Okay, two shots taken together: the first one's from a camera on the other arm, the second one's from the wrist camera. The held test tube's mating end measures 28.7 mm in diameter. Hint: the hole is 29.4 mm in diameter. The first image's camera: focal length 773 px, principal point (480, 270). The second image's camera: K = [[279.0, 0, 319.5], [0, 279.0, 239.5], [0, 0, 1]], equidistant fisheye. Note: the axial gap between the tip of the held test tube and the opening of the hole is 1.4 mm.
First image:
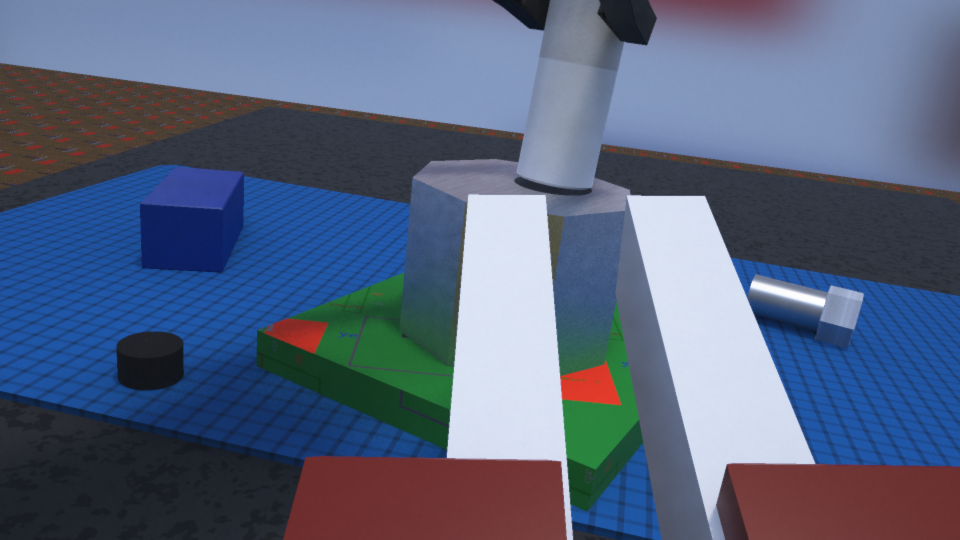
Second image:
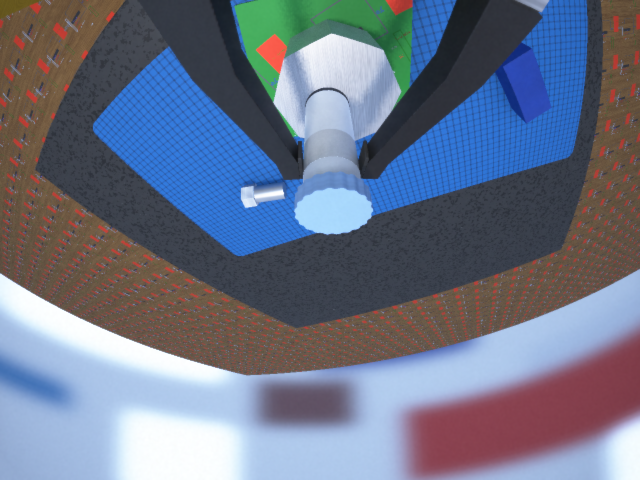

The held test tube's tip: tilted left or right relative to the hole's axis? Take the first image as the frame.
Left

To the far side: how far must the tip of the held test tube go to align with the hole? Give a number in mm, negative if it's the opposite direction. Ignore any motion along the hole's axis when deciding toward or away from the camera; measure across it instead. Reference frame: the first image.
0

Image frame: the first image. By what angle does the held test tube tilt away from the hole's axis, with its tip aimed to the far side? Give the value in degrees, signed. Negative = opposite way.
-4

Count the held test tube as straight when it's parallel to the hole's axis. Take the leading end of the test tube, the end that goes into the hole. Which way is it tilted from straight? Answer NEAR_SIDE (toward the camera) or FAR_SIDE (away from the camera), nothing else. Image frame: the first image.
NEAR_SIDE
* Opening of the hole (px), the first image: (553, 185)
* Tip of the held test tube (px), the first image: (553, 181)
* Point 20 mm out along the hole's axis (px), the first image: (561, 132)
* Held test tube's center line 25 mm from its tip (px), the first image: (567, 114)
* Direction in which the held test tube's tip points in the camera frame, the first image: [-0.18, 0.95, 0.26]
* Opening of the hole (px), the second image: (327, 106)
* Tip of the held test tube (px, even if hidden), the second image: (327, 107)
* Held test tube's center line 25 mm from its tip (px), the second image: (328, 129)
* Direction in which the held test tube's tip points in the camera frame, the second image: [-0.02, -0.86, 0.51]
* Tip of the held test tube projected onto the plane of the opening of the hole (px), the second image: (327, 106)
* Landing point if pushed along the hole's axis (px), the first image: (553, 185)
